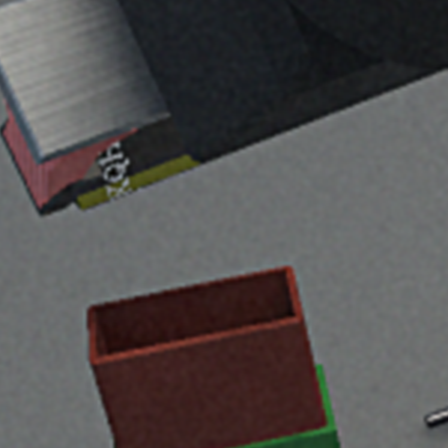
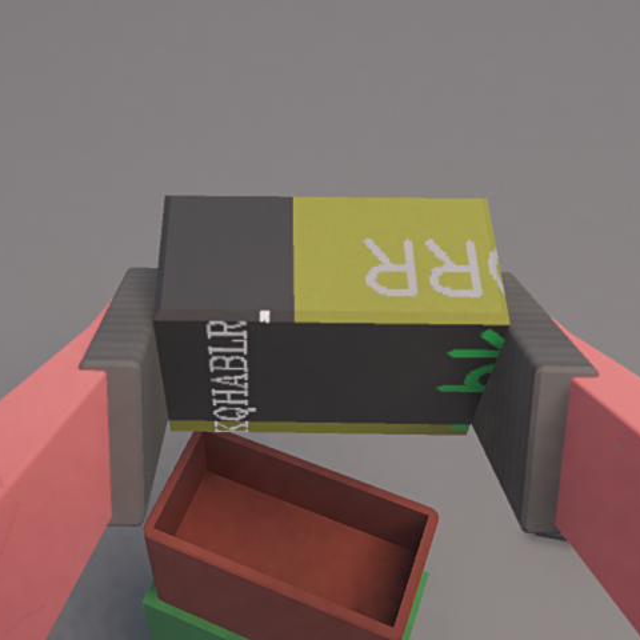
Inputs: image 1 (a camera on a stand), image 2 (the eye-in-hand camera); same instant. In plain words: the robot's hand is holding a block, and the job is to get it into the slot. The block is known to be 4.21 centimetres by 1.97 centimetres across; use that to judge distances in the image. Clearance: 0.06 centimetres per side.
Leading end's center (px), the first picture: (154, 159)
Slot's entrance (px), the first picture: (193, 312)
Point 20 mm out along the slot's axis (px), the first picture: (173, 235)
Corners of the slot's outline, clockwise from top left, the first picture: (94, 307), (285, 268), (295, 316), (96, 357)
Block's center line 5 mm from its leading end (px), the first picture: (149, 139)
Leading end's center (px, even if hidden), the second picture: (315, 376)
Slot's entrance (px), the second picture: (291, 521)
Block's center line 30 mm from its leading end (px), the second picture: (327, 255)
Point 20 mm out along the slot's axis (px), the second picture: (295, 466)
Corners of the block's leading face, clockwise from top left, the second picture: (185, 325), (443, 328), (457, 432), (178, 428)
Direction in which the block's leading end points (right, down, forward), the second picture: [0.01, 0.61, 0.79]
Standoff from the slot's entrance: 34.9 mm
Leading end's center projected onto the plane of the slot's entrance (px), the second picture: (306, 484)
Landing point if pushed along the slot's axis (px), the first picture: (190, 294)
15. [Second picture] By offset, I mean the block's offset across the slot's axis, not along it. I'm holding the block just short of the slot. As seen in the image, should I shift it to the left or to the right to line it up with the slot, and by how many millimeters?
To the left, 2.1 mm
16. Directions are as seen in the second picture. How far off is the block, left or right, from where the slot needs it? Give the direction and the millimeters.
2.1 mm right
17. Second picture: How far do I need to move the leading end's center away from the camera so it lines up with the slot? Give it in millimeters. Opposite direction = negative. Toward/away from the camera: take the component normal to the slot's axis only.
-7.2
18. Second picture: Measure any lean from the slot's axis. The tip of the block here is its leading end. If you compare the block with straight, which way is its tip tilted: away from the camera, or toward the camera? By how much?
Away from the camera, 3 degrees
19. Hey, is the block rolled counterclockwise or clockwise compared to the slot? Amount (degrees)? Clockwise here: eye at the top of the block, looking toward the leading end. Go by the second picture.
Counterclockwise, 22 degrees
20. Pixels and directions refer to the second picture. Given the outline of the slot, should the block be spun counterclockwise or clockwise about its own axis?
Clockwise
